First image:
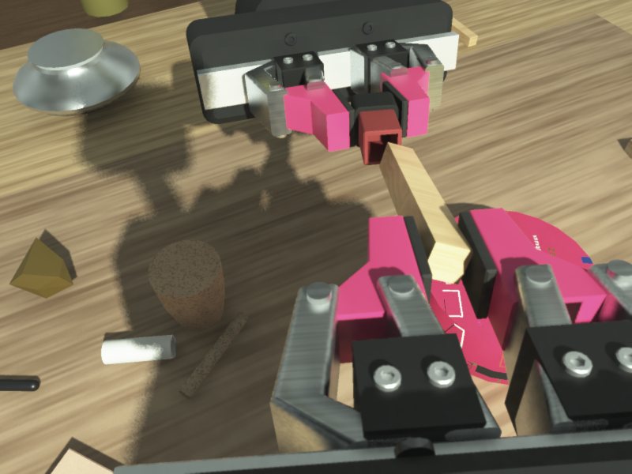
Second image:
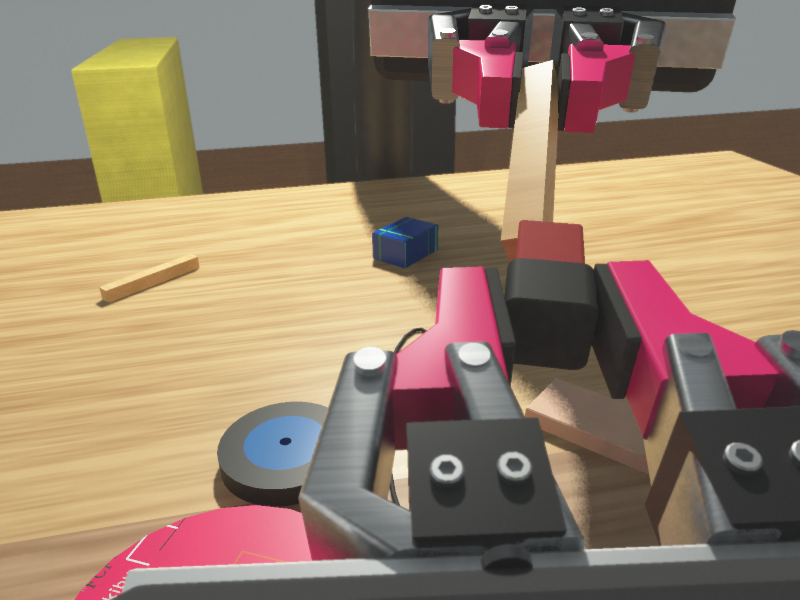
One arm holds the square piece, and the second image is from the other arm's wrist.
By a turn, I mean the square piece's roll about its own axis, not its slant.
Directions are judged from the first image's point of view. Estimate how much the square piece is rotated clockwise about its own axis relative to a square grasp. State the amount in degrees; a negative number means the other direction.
19
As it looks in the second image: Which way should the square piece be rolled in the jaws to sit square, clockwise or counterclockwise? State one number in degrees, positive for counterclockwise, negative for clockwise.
-19
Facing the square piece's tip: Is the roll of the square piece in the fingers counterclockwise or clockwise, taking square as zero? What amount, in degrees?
Counterclockwise, 19°
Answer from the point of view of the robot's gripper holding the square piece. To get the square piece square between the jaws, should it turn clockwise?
No
